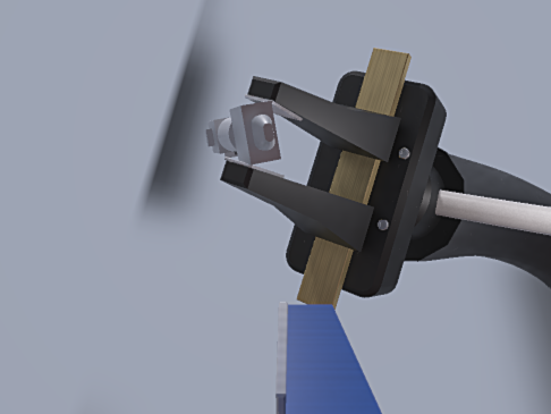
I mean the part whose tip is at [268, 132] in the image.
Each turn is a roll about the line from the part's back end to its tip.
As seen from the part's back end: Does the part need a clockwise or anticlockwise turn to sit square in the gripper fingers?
anticlockwise

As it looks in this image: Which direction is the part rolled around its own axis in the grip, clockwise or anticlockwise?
anticlockwise

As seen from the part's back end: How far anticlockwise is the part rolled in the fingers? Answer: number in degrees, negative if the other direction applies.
-28

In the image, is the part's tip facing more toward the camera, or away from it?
toward

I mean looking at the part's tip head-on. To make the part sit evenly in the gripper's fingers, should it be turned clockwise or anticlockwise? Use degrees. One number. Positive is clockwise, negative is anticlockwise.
+28
